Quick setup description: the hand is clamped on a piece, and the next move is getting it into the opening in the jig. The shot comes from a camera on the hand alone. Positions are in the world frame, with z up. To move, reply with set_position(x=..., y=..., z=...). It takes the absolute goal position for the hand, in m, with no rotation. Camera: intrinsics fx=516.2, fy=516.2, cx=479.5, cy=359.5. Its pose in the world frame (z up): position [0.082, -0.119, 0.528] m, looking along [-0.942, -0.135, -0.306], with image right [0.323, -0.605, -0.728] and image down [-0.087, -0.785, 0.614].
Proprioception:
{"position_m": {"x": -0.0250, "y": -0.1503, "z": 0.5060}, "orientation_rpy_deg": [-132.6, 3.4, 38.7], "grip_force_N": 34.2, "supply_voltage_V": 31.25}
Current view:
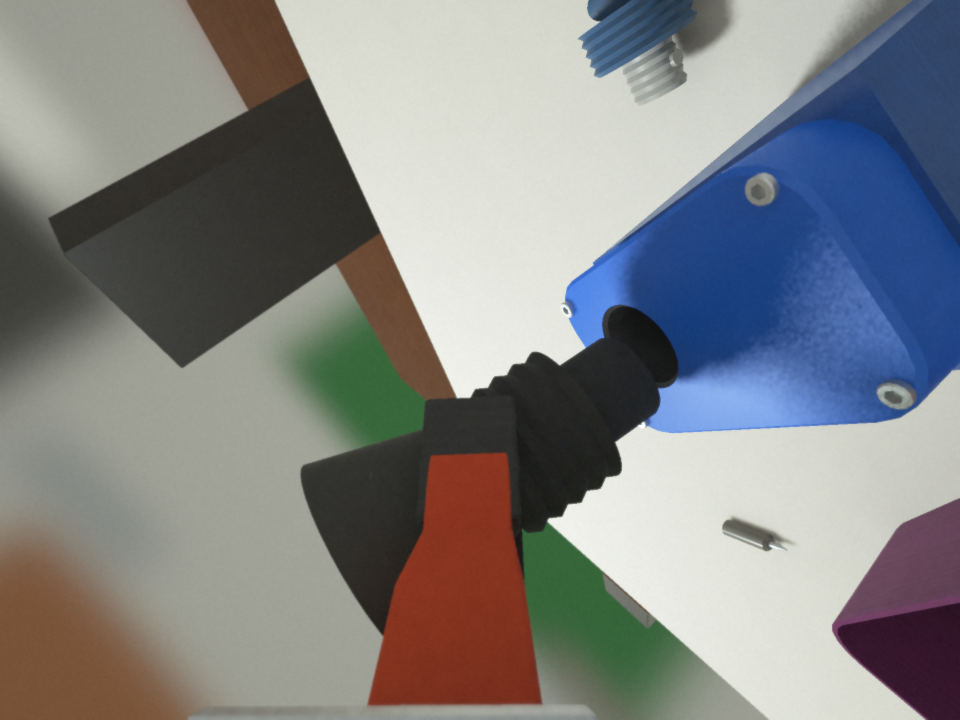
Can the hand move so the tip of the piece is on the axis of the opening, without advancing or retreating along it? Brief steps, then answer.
Now at {"x": -0.0250, "y": -0.1503, "z": 0.5060}
Move by {"x": -0.0027, "y": 0.0029, "z": -0.0003}
x: -0.0250 - 0.0027 = -0.0277
y: -0.1503 + 0.0029 = -0.1474
z: 0.5060 - 0.0003 = 0.5057
=> set_position(x=-0.0277, y=-0.1474, z=0.5057)
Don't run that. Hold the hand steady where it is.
set_position(x=-0.0250, y=-0.1503, z=0.5060)
